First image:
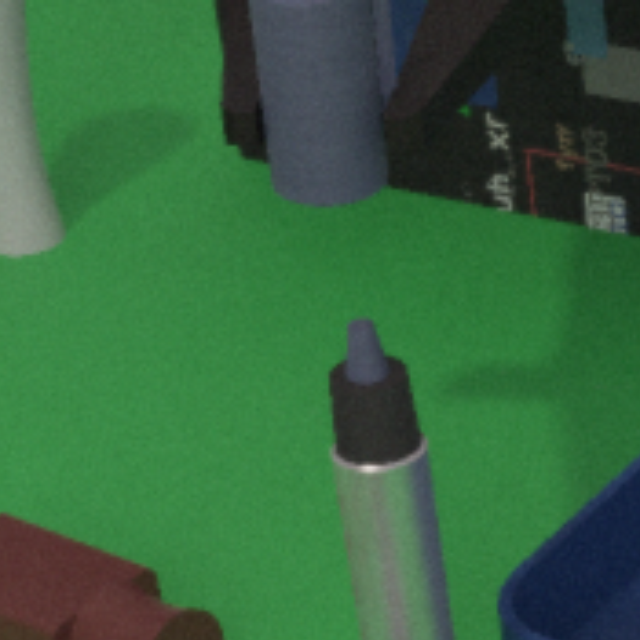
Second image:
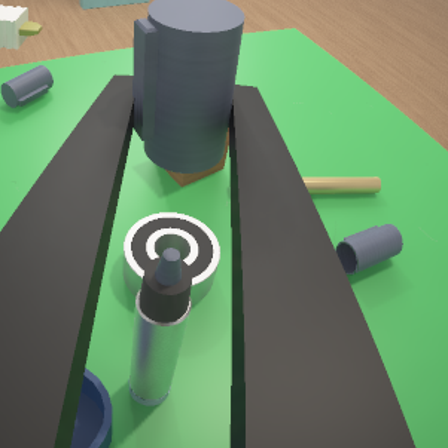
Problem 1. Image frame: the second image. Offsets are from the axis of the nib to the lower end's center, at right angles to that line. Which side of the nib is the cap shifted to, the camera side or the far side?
The far side, 7.4 mm.

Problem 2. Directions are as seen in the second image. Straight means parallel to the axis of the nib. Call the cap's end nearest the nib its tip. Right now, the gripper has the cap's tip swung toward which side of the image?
Right

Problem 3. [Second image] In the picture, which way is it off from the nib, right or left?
left

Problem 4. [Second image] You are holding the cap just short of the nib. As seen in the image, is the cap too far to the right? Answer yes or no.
No

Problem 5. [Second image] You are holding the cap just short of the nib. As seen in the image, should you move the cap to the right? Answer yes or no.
Yes
